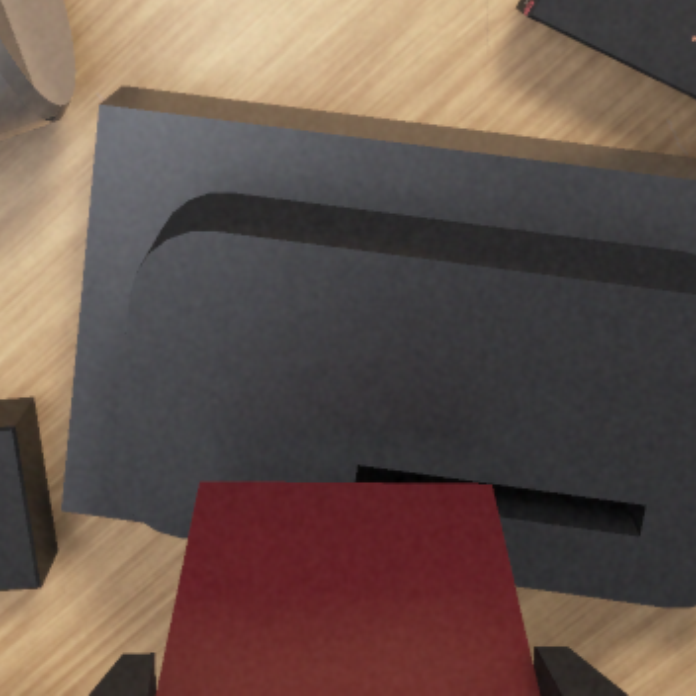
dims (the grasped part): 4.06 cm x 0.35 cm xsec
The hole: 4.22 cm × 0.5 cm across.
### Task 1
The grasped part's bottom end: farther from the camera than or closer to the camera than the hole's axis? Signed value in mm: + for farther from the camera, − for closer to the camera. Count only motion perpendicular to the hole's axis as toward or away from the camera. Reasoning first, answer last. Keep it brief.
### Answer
Leading end at [344, 493], hole at [498, 500]
Gap along the axis ≈ 10.7 mm
Pushed straight in, it lands at [345, 463]
Its miss has a component of 50.0 px closer to the camera
Scale that way ≈ 6.37 px/mm
Offset = 50.0 / 6.37 = 7.8 mm
Answer: -7.8
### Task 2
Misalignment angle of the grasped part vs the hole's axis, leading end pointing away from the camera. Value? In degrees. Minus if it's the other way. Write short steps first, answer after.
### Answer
If it were straight, the grasped part would be seen about 24° from end-on
It's seen about 27° from end-on
Its back end leans 27 - 24 = 3° farther from the camera, so its leading end points closer to the camera
Answer: -3
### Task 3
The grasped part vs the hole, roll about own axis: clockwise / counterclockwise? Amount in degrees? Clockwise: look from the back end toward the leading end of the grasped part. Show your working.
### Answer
Across its leading end, its midline runs from [200, 491] to [491, 494]
Matched to the hole, that would run from [200, 474] to [489, 512]
So it's rolled about 8° counterclockwise
Answer: 8° counterclockwise
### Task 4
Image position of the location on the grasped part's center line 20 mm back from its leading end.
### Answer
[345, 565]
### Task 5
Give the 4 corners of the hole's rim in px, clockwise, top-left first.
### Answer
[357, 464], [646, 505], [639, 536], [352, 496]
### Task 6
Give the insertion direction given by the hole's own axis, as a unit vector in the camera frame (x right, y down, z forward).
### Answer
[0.09, -0.22, 0.97]
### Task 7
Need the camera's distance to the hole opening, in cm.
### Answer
21.8 cm
